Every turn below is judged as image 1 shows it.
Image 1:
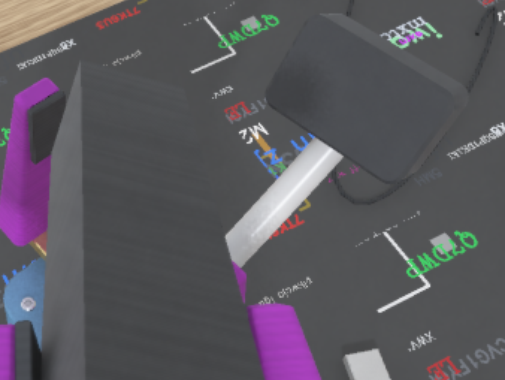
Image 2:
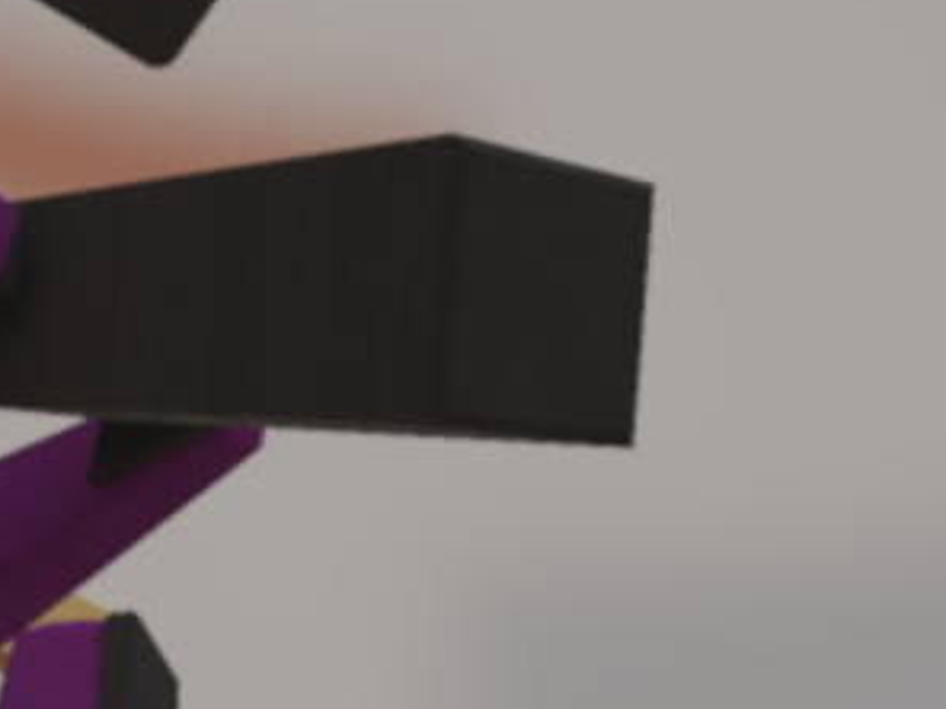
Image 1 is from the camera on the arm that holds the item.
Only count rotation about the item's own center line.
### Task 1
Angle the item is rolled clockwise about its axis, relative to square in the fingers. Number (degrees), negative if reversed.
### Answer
22.4
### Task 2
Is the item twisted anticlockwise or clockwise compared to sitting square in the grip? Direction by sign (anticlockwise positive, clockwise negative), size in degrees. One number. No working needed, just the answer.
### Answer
-22.4
